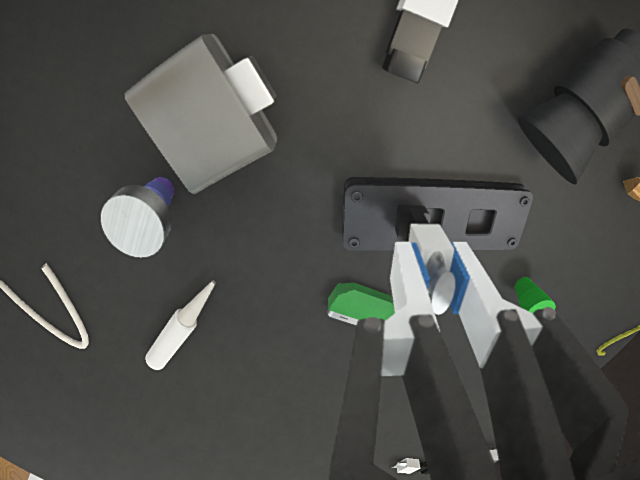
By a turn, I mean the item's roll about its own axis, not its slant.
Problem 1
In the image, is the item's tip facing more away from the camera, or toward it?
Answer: away
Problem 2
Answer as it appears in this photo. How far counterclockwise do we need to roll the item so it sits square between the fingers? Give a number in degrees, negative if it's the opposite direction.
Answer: 0
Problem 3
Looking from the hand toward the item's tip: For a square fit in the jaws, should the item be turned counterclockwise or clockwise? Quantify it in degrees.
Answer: 0°
